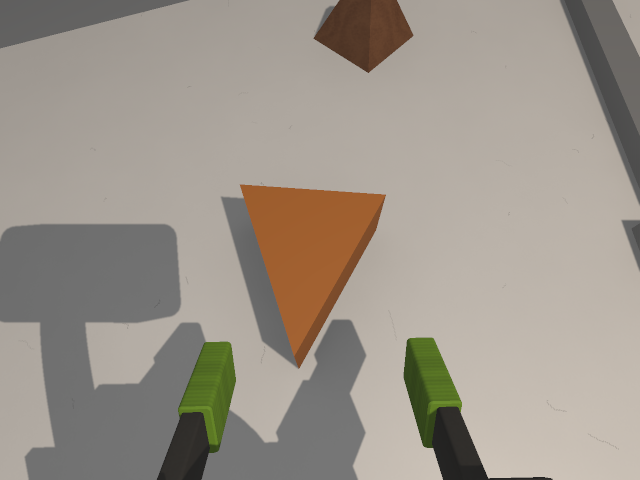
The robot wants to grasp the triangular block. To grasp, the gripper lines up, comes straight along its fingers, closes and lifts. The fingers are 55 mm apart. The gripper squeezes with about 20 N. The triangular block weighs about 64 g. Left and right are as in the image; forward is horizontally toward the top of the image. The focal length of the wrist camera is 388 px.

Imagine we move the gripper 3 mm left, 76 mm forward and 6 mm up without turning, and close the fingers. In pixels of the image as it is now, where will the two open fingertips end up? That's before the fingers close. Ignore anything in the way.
[241, 159] and [380, 157]

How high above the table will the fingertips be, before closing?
48 mm

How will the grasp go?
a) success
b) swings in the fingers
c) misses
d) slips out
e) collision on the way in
c

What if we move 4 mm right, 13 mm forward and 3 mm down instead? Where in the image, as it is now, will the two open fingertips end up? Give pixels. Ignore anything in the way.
[249, 325] and [409, 322]

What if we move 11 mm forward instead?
[237, 328] and [401, 325]

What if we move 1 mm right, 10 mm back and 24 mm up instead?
[213, 387] and [428, 382]

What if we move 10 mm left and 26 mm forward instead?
[211, 285] and [367, 282]
